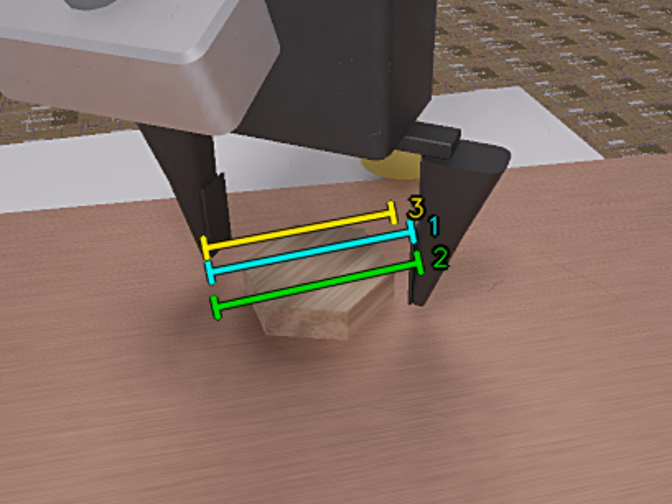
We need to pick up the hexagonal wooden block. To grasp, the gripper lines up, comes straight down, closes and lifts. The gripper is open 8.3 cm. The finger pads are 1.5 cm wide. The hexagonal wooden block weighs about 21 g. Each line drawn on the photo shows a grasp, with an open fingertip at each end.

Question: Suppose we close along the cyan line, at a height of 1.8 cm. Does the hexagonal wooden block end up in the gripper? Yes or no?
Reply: No
